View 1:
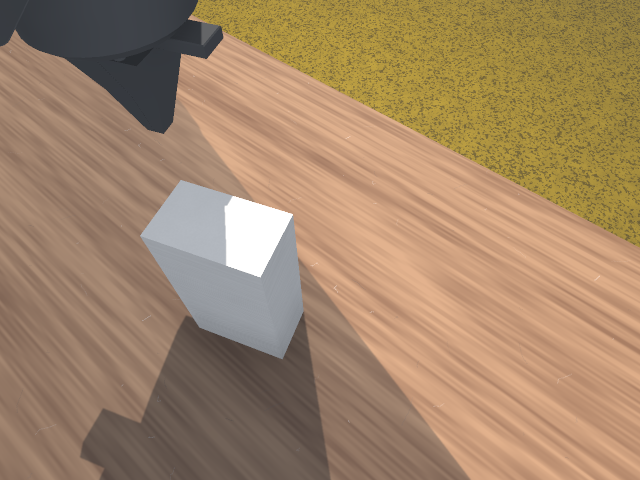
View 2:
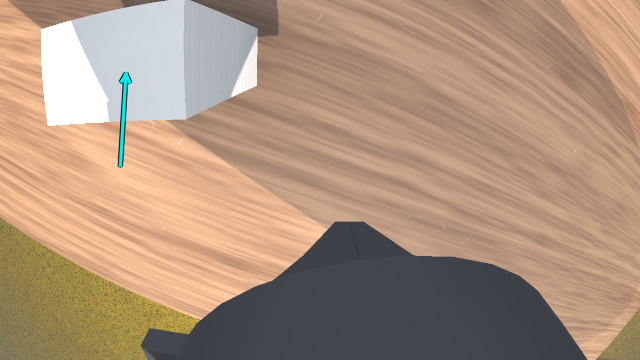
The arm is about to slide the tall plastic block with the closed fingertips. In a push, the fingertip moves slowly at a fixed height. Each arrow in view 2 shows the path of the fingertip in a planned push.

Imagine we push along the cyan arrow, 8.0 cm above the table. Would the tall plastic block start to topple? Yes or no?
Yes
